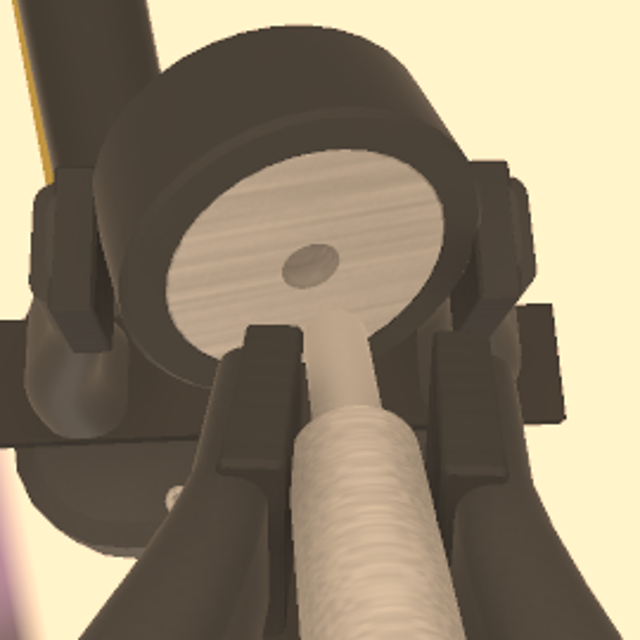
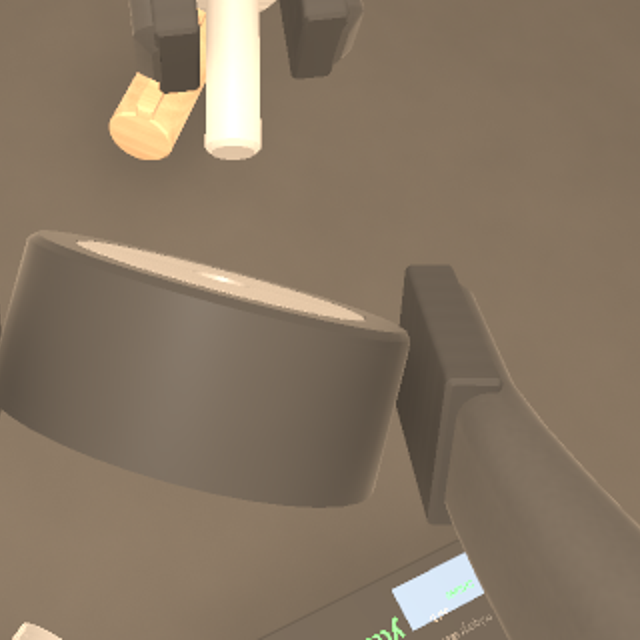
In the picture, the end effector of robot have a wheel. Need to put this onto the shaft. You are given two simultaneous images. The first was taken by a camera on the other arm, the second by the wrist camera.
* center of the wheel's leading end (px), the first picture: (310, 266)
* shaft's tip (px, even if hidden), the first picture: (334, 334)
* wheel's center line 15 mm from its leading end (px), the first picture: (274, 187)
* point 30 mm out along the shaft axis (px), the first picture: (315, 211)
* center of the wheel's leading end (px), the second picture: (220, 278)
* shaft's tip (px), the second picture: (233, 152)
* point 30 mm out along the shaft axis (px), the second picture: (233, 411)
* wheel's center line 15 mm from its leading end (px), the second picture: (186, 406)
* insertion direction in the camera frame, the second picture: [0.01, -0.95, 0.33]
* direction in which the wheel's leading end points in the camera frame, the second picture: [0.26, -0.97, 0.06]
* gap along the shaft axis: 15.3 mm
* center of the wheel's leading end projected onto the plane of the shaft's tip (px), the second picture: (220, 152)
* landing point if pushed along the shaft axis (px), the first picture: (320, 335)
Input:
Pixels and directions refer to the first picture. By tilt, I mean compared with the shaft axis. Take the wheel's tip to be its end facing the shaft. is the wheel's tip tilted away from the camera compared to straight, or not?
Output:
yes
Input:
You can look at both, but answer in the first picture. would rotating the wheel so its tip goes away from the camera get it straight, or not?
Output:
no
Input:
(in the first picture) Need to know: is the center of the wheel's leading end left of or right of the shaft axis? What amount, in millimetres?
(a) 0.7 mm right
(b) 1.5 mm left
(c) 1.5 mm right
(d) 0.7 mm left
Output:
b
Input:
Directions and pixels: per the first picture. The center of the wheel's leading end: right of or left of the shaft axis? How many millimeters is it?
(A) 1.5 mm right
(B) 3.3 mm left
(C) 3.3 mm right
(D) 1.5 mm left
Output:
D
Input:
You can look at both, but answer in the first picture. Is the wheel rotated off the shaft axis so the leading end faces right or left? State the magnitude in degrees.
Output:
right, 12°
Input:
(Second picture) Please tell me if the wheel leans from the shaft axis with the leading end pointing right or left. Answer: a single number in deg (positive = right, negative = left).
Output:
15
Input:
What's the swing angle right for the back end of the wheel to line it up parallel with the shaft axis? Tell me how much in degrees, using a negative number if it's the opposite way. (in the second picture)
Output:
15
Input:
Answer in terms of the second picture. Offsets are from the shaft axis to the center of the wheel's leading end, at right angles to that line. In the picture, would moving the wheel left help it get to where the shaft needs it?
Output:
No
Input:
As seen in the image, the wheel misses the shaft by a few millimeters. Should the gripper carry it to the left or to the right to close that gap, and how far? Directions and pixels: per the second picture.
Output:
To the right, 1.5 mm
